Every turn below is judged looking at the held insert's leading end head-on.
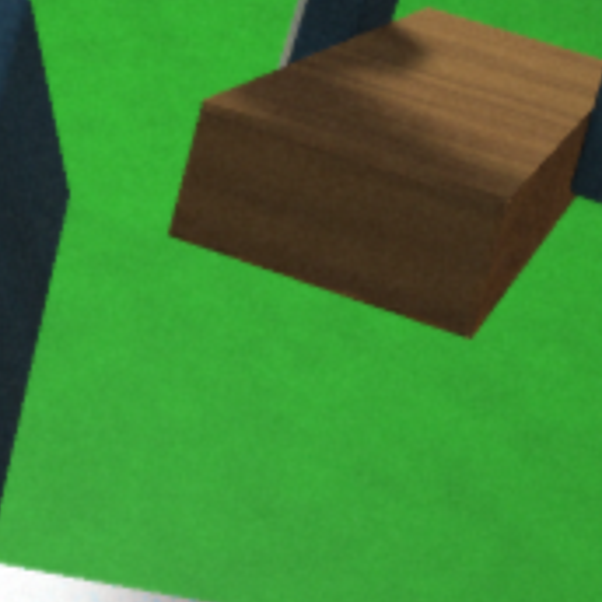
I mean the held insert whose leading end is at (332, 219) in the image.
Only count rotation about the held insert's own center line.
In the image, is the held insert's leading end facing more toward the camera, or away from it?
toward
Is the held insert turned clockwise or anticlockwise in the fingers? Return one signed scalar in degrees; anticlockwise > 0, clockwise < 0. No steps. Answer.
1
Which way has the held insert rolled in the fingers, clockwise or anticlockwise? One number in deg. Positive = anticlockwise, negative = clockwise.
1
